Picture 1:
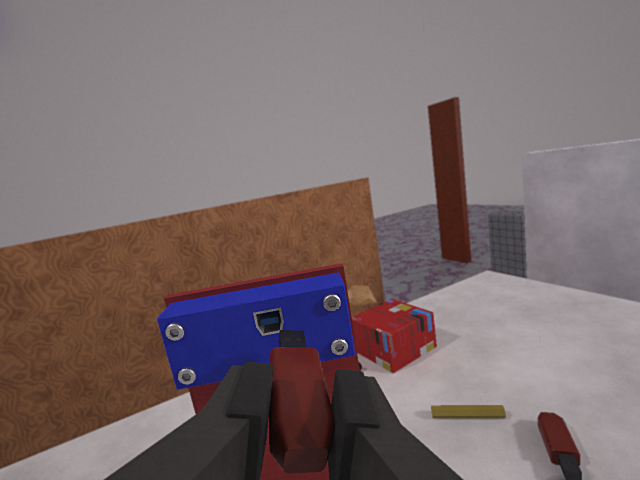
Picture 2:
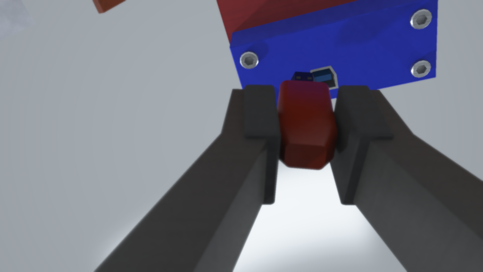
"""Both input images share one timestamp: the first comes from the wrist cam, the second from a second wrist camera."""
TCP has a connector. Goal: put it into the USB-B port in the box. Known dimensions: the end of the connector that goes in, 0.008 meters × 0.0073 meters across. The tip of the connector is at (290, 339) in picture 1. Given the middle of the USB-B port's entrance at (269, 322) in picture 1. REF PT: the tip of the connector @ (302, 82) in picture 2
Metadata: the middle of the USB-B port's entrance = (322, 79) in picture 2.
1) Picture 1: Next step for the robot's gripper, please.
Tilt the connector's tail end 5° left and 5° closer to the camera, pivoting on its leading end. Turn it 16° counterclockwise, as seen from its tail end. Shift the connector 7.8 mm left and 2.5 mm closer to the camera. Then slide it straight in.
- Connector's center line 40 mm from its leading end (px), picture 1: (302, 438)
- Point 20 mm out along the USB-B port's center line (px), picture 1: (265, 350)
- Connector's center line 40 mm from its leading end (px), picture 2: (304, 144)
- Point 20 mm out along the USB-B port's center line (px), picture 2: (331, 109)
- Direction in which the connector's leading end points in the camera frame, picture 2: [0.13, -0.50, 0.86]
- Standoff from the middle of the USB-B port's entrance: 7.1 mm
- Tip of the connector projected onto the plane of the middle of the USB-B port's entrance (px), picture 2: (300, 72)
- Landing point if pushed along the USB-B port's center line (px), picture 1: (290, 329)
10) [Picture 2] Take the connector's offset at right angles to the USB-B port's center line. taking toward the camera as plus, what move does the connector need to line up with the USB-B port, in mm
-4.8 mm
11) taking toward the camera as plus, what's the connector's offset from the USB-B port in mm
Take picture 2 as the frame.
+4.8 mm
